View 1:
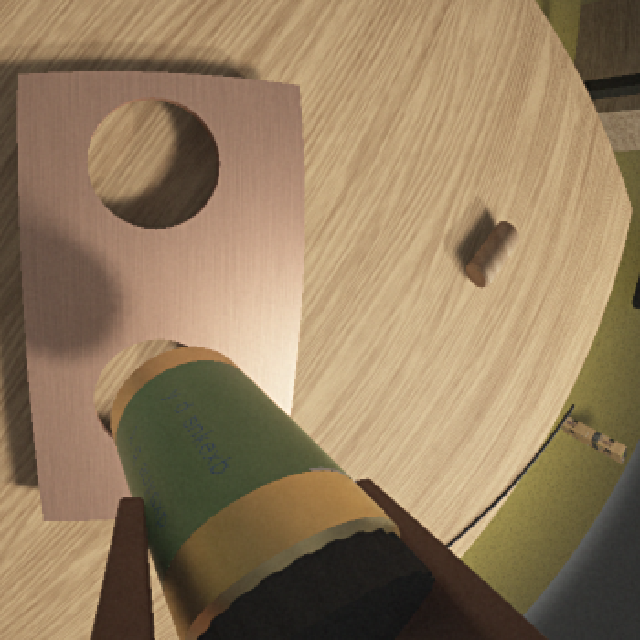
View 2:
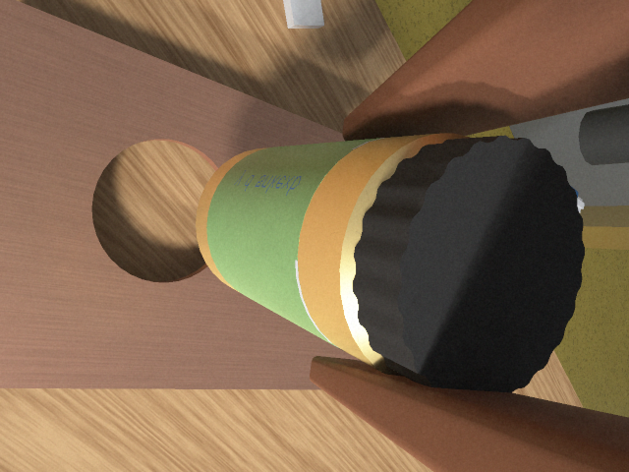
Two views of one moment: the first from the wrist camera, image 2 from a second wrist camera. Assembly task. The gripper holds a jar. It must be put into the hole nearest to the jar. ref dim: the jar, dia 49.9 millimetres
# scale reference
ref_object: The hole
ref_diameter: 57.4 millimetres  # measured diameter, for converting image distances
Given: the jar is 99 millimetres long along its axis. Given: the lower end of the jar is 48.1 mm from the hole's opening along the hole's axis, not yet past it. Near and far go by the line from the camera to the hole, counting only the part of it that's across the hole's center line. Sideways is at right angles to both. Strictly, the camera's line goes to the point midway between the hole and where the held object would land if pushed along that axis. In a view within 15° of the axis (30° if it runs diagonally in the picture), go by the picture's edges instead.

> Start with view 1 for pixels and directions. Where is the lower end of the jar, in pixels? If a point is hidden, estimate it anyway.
(180, 410)
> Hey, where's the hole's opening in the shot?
(156, 398)
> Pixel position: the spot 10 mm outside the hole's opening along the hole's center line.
(159, 407)
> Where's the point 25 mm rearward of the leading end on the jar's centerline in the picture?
(205, 451)
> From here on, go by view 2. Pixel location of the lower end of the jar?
(265, 222)
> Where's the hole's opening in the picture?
(168, 211)
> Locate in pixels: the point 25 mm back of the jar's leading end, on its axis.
(300, 229)
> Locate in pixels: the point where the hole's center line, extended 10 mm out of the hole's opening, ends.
(177, 211)
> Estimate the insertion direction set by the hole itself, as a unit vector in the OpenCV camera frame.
[-0.60, -0.03, 0.80]
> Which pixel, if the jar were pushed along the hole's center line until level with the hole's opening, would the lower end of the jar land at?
(206, 220)
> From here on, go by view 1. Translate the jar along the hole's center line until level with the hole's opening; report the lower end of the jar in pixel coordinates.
(157, 364)
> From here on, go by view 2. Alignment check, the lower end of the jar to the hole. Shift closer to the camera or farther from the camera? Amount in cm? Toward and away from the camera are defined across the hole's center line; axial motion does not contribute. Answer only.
1.62 cm closer
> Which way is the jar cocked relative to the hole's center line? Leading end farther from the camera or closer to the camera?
Farther
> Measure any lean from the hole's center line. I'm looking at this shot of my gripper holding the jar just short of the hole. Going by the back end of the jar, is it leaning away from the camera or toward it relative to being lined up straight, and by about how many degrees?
Toward the camera, 6°
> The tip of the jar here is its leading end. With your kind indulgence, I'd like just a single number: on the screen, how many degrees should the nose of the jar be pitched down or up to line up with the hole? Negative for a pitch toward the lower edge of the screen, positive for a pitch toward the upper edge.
-5°
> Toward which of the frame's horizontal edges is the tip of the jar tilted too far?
Toward the top edge
